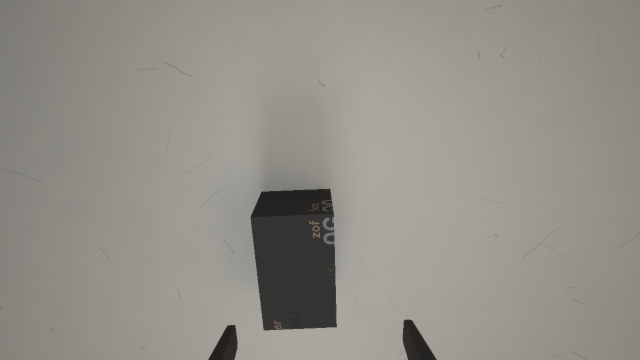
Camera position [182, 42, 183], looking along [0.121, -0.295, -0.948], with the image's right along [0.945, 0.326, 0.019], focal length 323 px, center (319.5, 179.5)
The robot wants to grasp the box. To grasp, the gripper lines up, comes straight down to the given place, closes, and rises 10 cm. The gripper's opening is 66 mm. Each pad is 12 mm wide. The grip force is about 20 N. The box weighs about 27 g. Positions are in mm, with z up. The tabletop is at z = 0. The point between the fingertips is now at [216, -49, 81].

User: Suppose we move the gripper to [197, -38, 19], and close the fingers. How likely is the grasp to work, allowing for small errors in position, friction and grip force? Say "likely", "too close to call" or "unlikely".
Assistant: likely

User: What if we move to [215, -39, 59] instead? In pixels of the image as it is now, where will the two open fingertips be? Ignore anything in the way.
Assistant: [251, 279] and [396, 274]

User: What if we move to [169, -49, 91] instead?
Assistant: [98, 323] and [288, 317]

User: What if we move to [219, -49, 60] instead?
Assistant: [253, 300] and [397, 296]

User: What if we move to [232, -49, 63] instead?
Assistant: [280, 311] and [425, 307]

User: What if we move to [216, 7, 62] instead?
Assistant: [282, 190] and [446, 186]
